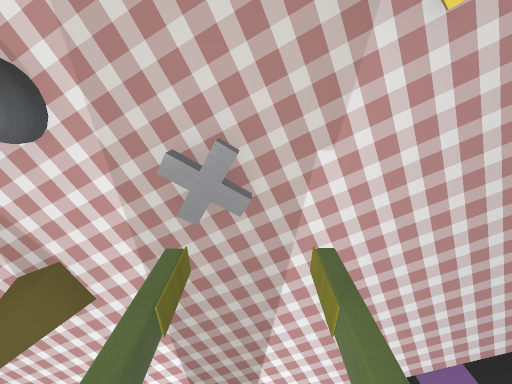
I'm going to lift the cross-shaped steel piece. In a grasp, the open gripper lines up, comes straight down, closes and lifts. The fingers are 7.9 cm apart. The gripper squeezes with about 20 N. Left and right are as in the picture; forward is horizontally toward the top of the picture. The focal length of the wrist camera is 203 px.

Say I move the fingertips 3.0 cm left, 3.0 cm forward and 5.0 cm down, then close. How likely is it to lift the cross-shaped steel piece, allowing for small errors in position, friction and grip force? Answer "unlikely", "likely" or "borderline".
likely
